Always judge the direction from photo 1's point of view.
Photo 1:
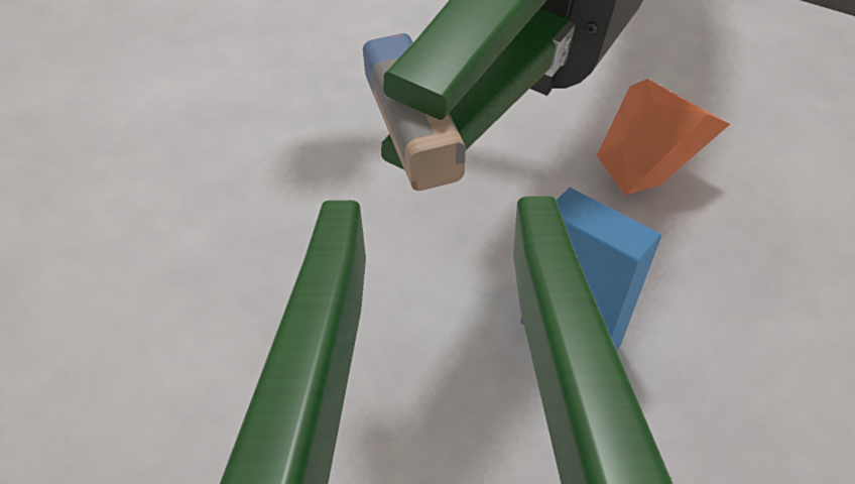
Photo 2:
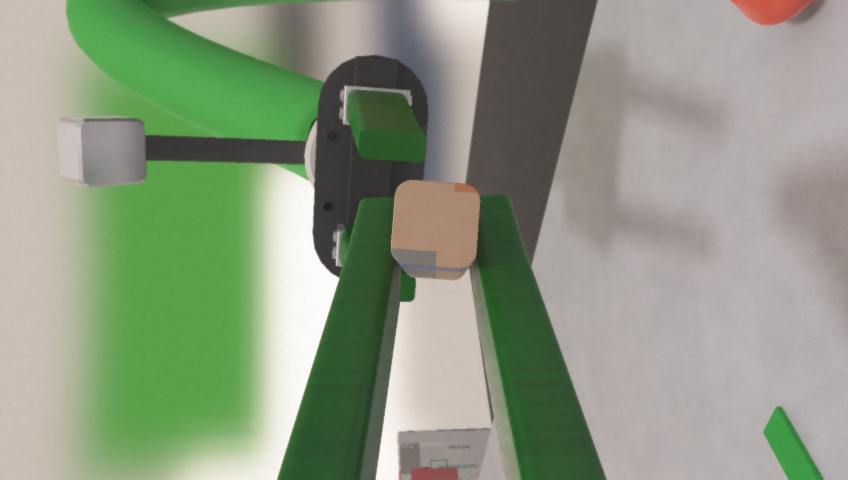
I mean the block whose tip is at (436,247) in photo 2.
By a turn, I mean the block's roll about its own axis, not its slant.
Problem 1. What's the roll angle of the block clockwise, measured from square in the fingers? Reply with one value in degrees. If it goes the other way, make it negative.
-5
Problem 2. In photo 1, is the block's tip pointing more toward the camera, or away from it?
Toward
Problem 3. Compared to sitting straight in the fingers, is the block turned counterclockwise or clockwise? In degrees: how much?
5° counterclockwise
